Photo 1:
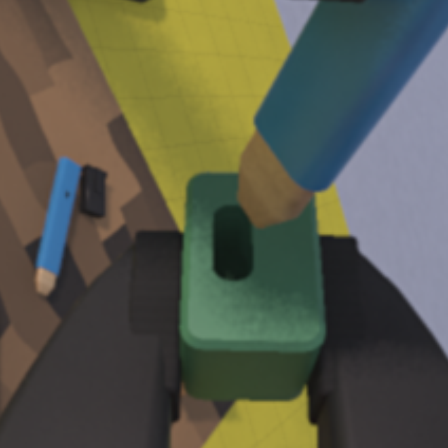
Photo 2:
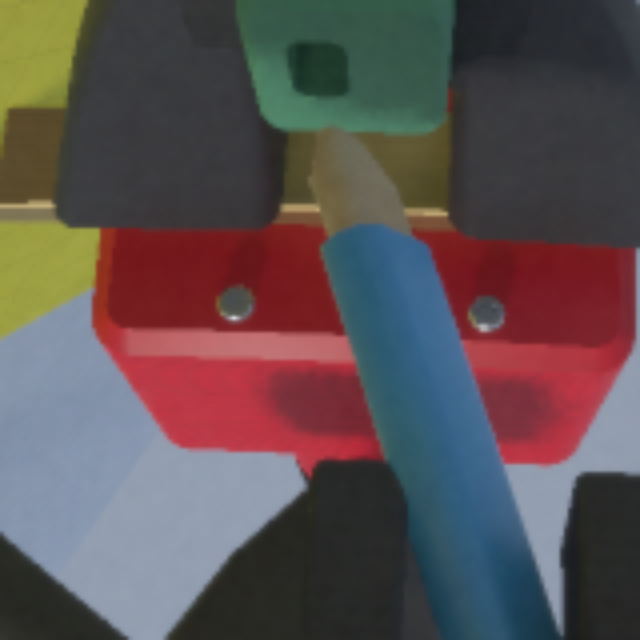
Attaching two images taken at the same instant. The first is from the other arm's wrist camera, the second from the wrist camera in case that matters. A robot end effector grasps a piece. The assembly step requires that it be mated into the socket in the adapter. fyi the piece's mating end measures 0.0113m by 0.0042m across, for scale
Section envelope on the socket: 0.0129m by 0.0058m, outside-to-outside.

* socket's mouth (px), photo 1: [232, 241]
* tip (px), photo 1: [252, 211]
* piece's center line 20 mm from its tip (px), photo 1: [320, 106]
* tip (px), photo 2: [337, 136]
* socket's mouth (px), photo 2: [318, 70]
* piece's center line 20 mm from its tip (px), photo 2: [399, 322]
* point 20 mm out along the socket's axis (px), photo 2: [306, 263]
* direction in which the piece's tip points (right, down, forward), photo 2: [-0.29, -0.94, 0.18]
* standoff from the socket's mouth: 7.2 mm
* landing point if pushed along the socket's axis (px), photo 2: [341, 70]
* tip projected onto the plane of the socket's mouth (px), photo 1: [248, 240]
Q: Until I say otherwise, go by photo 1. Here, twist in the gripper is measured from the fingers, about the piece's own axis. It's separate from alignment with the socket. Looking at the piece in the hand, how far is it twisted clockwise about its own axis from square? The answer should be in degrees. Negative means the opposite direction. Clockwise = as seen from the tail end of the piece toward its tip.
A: -31
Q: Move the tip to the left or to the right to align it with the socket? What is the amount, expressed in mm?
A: 2.2 mm left
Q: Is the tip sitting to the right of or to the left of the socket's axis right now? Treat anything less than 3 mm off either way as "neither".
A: neither
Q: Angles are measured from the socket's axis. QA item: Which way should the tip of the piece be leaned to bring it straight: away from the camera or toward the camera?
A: The tip should be leaned 8° away from the camera.
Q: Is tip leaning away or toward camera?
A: toward
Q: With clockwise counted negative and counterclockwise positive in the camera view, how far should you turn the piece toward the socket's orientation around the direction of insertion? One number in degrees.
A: -30°
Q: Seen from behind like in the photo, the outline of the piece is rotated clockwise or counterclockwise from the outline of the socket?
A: counterclockwise
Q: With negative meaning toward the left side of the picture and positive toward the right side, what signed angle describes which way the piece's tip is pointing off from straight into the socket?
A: -19°
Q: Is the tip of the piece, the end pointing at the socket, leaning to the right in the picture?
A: No
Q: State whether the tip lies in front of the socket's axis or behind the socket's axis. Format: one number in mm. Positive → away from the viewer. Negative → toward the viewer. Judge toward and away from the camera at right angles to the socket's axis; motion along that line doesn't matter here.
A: +0.4
